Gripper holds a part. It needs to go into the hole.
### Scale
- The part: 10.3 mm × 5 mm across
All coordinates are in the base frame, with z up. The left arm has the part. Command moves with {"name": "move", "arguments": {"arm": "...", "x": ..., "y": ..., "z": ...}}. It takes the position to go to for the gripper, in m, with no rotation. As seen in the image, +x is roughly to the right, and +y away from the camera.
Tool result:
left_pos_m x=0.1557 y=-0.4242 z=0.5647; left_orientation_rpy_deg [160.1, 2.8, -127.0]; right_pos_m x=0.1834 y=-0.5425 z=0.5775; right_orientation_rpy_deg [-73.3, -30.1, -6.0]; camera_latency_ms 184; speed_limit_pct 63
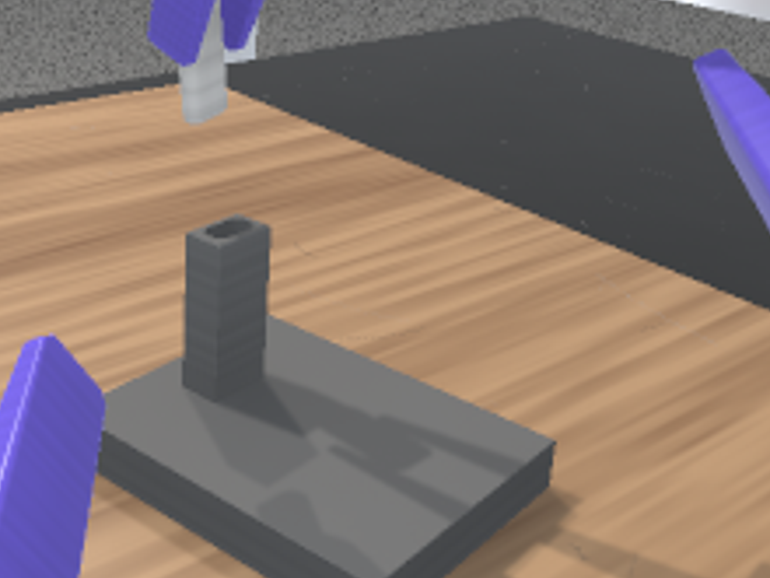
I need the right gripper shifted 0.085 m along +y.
{"name": "move", "arguments": {"arm": "right", "x": 0.1834, "y": -0.4575, "z": 0.5775}}
